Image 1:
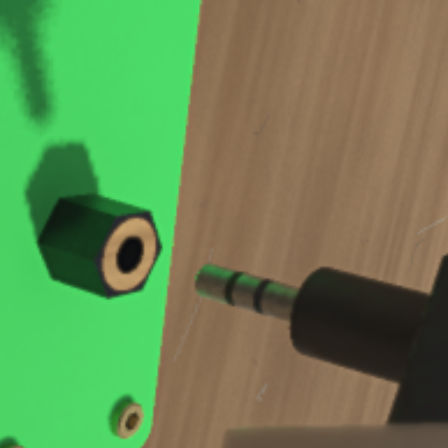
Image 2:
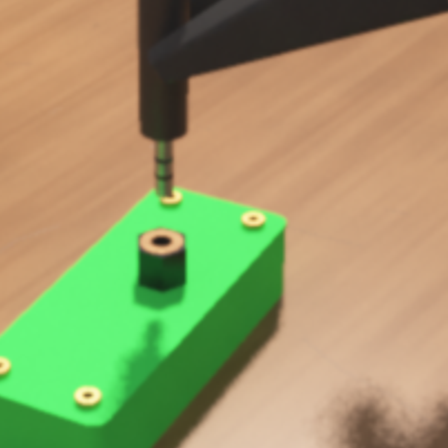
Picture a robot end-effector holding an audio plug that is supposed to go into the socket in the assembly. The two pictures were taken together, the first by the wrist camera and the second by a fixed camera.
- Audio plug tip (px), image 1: (202, 278)
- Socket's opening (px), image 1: (129, 254)
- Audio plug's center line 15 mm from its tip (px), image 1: (325, 313)
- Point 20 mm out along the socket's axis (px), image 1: (286, 305)
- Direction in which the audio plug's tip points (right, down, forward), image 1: [-0.89, -0.22, 0.41]
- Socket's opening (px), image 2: (161, 241)
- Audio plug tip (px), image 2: (164, 195)
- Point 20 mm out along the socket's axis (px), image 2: (160, 146)
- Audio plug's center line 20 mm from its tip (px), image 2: (163, 99)
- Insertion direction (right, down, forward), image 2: [0.04, 0.84, 0.53]
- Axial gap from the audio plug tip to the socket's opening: 10.2 mm
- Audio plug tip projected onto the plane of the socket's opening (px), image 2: (164, 242)
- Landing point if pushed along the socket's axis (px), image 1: (125, 253)
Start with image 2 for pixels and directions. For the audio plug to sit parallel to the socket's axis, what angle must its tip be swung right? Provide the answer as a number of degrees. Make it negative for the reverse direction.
0
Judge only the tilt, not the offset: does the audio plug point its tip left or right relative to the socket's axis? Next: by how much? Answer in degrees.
0°
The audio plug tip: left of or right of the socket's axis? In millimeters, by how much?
0.6 mm right
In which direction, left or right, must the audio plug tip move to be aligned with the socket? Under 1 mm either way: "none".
none
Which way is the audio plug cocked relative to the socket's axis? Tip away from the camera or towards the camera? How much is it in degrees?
3° away
